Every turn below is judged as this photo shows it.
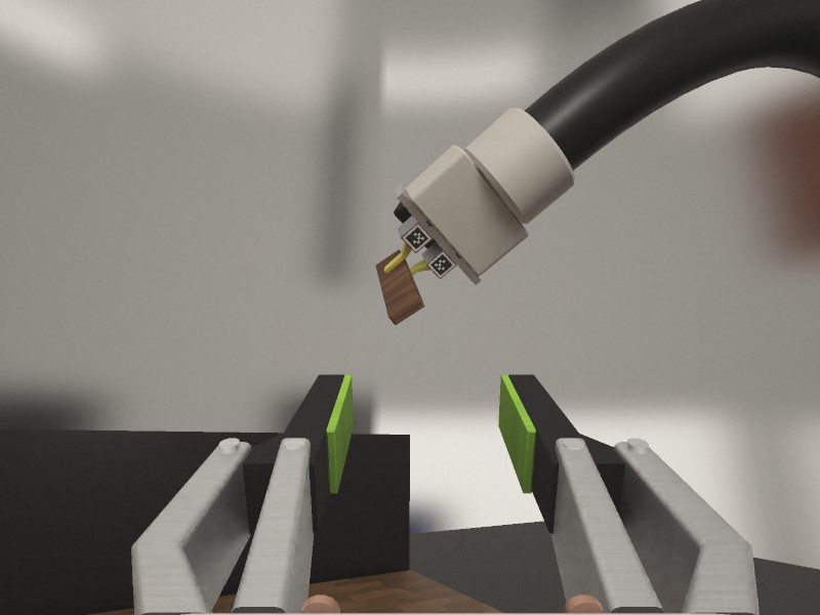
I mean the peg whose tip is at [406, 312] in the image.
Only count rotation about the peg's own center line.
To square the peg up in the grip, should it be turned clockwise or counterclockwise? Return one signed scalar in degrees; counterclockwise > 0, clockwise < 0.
8
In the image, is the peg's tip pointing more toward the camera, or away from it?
Toward
